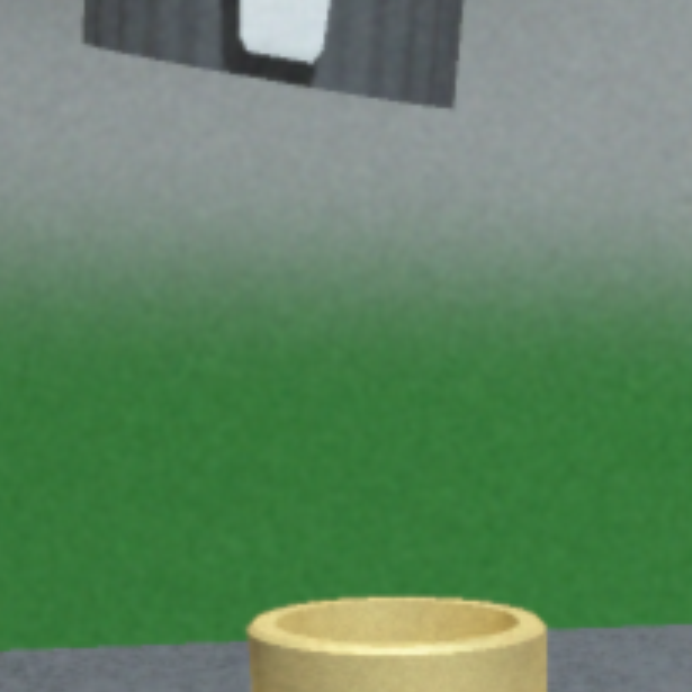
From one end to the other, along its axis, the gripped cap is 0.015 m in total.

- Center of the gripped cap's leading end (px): [273, 76]
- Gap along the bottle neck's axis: 70.8 mm
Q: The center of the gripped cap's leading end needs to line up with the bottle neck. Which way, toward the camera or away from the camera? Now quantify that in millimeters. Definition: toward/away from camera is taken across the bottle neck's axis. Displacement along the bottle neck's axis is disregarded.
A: Unclear from this view: somewhere between 21.0 mm toward and 10.0 mm toward. I'd look again from closer, or from another side.
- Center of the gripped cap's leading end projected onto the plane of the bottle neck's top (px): [303, 598]
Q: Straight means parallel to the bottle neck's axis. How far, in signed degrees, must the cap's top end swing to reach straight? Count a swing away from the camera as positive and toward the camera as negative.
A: +3°
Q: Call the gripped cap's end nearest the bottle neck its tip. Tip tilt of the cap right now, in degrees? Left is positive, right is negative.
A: +7°
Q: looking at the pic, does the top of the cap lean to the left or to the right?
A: right
